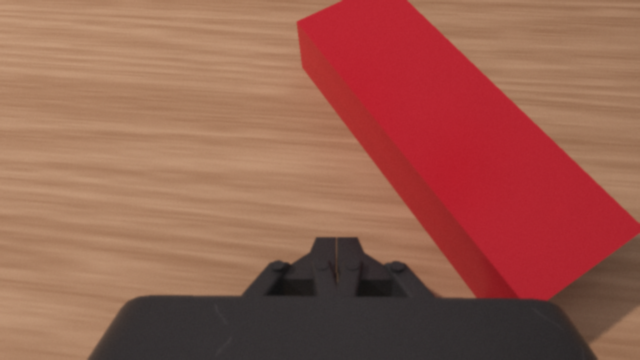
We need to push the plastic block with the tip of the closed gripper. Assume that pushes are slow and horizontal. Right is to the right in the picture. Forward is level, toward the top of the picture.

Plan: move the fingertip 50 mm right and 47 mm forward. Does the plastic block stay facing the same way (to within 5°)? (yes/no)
no

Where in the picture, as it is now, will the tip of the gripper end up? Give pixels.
(446, 149)

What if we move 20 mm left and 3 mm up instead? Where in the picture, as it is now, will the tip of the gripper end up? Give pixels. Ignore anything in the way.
(286, 252)
